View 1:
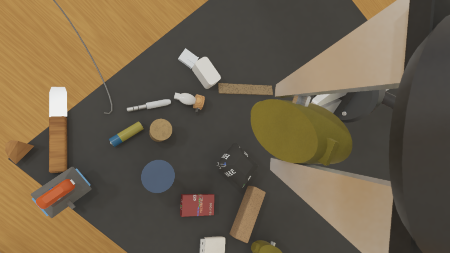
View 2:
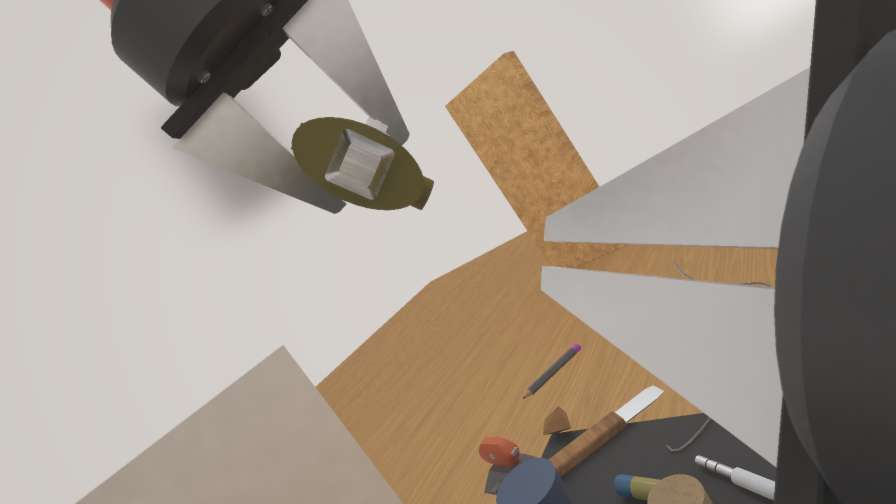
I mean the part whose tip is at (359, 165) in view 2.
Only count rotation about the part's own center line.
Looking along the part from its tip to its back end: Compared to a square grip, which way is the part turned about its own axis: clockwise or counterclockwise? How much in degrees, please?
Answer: Counterclockwise, 19.8°

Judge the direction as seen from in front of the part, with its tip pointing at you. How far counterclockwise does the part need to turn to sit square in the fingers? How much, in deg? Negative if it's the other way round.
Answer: -19.8
